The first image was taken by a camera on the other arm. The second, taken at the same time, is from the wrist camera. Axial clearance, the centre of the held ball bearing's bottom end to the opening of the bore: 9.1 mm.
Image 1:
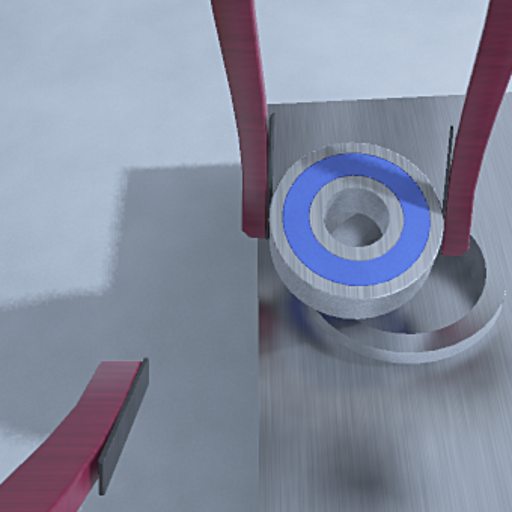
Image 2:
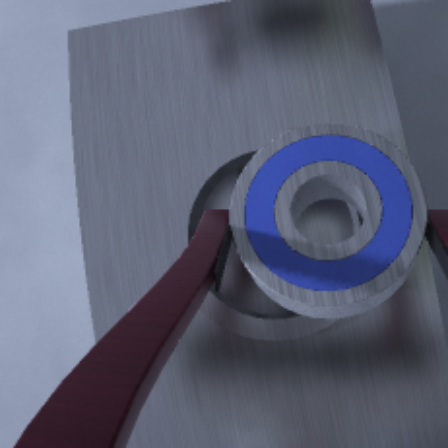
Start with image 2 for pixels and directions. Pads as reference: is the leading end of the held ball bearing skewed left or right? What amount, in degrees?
Right, 5 degrees
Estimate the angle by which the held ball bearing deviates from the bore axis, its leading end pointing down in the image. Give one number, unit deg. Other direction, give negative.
15
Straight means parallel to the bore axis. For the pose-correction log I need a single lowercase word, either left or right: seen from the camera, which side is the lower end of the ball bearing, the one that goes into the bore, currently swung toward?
right
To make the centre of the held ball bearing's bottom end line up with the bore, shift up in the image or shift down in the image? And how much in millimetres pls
Down, 0.2 mm
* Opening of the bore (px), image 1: (402, 264)
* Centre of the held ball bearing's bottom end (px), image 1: (352, 240)
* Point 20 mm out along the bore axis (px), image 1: (407, 216)
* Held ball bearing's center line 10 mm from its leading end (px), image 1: (355, 224)
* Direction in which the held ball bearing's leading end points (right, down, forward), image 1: [-0.01, 0.47, 0.88]
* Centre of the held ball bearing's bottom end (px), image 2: (330, 229)
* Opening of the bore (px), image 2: (273, 233)
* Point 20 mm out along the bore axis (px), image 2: (270, 227)
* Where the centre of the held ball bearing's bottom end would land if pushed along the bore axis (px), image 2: (327, 232)
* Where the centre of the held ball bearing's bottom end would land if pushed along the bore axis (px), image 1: (351, 261)
